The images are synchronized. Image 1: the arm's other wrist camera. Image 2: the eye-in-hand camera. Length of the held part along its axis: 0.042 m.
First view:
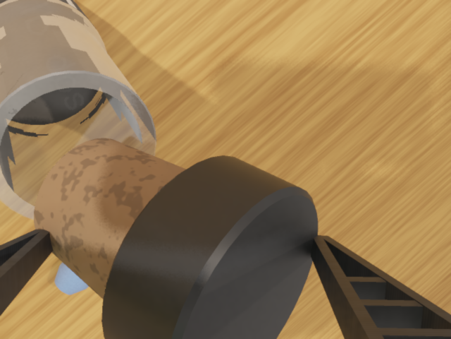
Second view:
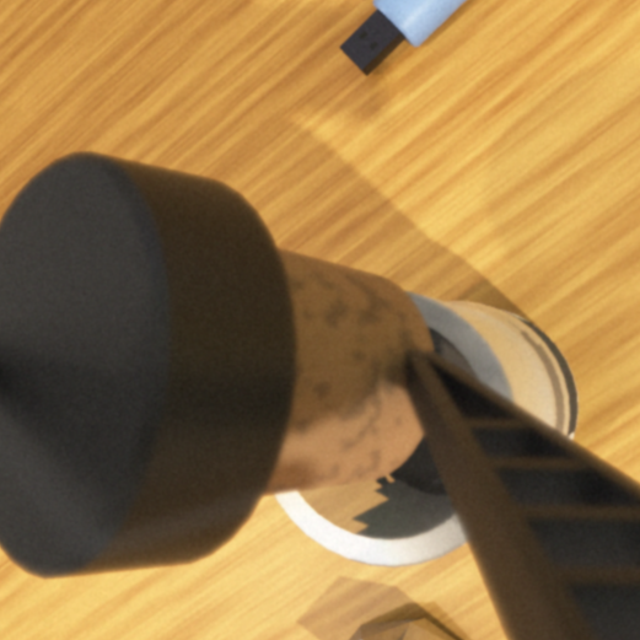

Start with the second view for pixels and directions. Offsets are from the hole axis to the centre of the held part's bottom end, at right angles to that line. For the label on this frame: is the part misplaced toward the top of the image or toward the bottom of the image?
Top
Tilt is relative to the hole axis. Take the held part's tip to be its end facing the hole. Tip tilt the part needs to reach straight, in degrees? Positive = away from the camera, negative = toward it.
+26.4°
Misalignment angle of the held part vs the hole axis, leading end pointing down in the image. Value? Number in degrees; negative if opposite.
+6.7
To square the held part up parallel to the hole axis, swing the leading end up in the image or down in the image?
Up
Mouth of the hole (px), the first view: (74, 153)
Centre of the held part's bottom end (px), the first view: (88, 196)
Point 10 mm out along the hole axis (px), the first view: (84, 176)
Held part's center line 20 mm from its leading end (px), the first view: (159, 240)
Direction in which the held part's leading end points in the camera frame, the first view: [-0.77, -0.37, 0.51]
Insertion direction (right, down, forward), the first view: [-0.40, -0.46, 0.79]
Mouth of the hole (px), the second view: (377, 424)
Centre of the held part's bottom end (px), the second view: (355, 375)
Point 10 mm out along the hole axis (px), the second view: (354, 429)
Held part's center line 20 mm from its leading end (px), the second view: (227, 367)
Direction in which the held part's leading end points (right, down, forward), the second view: [0.76, 0.15, 0.63]
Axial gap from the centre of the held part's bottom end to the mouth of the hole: 7.4 mm
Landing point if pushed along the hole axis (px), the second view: (371, 374)
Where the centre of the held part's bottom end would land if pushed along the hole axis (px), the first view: (81, 179)
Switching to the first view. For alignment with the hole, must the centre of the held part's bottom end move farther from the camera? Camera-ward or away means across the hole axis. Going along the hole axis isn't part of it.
No
